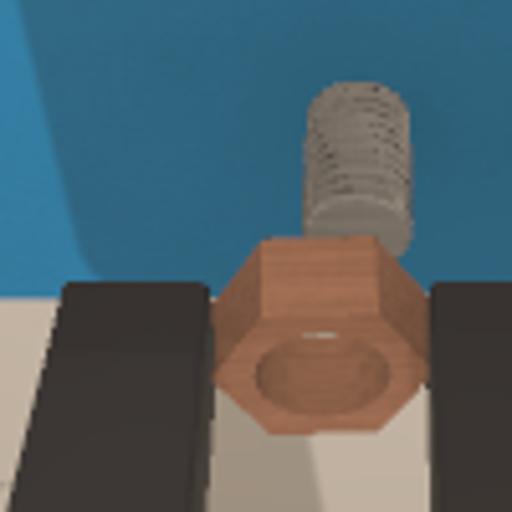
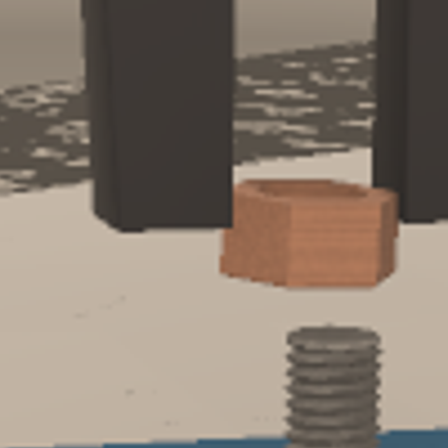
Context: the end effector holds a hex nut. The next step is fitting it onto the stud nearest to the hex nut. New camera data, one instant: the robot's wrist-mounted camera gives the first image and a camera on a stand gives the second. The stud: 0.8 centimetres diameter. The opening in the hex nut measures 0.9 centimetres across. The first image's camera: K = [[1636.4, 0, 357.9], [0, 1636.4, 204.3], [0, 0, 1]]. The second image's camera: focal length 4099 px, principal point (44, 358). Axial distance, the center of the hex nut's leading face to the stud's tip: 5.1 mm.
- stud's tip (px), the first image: (357, 235)
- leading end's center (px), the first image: (321, 297)
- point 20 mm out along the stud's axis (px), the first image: (357, 475)
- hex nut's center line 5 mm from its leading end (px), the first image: (322, 354)
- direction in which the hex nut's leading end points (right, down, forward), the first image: [-0.03, -0.73, 0.69]
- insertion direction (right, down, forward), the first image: [0.00, -0.73, 0.68]
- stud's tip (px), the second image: (334, 334)
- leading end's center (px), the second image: (308, 275)
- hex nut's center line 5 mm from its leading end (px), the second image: (311, 213)
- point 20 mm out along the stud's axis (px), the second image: (339, 89)
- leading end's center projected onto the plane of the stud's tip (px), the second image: (306, 336)
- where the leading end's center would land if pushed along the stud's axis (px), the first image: (322, 242)
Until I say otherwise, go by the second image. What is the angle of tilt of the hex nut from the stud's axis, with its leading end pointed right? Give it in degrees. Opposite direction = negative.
-2
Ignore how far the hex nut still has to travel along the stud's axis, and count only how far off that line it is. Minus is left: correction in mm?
2 mm
